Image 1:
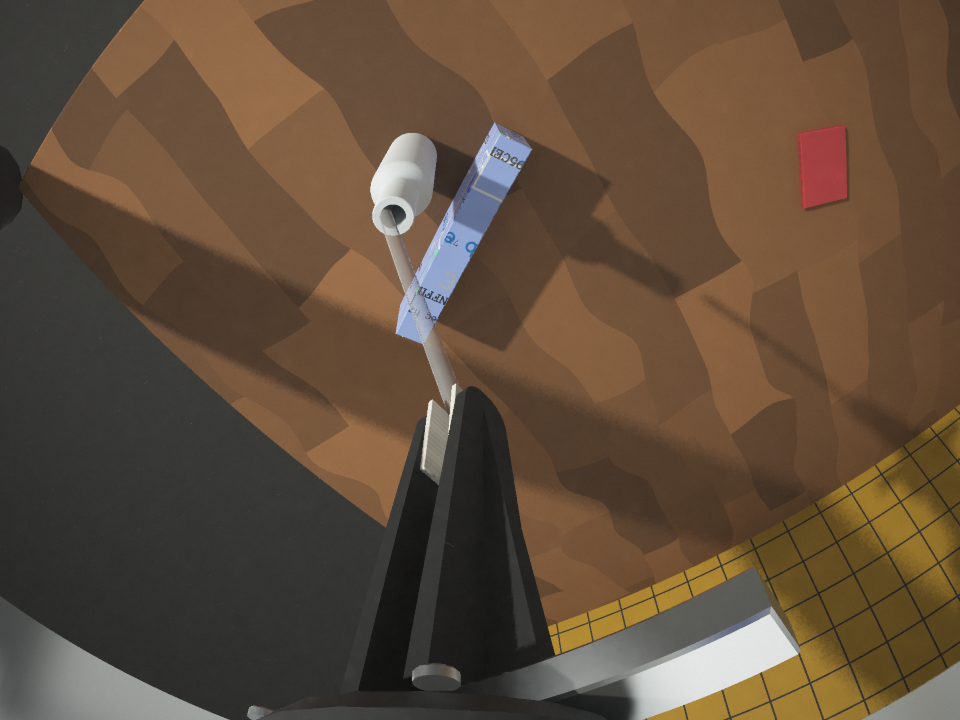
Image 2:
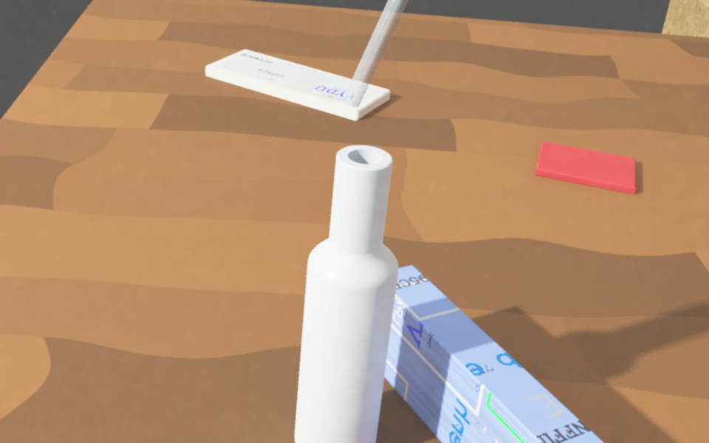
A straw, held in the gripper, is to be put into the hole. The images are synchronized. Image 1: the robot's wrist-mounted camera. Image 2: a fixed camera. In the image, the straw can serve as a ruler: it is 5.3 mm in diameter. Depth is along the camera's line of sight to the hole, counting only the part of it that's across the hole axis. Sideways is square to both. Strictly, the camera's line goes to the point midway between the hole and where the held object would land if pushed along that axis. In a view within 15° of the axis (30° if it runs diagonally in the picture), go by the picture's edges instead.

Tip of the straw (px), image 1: [385, 215]
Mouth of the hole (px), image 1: [393, 216]
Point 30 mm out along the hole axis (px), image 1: [385, 243]
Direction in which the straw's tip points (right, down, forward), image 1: [-0.32, -0.71, 0.63]
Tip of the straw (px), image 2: [350, 102]
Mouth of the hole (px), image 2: [364, 156]
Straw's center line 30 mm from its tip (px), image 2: [391, 14]
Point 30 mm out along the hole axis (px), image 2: [374, 66]
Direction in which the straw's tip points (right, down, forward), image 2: [-0.41, 0.84, 0.35]
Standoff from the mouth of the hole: 16.7 mm
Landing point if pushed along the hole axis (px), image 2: [346, 151]
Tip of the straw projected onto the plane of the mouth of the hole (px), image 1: [389, 202]

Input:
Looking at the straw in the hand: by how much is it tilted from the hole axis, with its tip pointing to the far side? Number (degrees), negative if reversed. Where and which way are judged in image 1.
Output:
-6

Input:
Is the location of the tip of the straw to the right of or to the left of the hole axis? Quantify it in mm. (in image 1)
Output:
Left, 3.2 mm

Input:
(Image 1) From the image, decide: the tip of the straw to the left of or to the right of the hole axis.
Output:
Left

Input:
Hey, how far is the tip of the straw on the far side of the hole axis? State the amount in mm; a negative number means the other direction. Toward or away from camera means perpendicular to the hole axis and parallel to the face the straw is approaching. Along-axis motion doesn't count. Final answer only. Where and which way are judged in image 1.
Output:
-5.7

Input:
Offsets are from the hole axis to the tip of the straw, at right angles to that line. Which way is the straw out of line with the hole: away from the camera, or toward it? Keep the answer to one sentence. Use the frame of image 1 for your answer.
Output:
It is out of line toward the camera.

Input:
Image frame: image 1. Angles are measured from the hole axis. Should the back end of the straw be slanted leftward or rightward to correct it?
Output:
It should be slanted leftward.

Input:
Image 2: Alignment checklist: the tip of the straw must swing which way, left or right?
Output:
right

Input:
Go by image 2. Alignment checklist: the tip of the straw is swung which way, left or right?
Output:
left

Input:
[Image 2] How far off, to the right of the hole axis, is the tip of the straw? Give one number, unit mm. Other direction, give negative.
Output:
-6.0

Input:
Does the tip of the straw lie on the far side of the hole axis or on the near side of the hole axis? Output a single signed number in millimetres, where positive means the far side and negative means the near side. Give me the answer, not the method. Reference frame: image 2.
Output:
2.5

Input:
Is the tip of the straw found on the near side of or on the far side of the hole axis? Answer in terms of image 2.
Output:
Far side
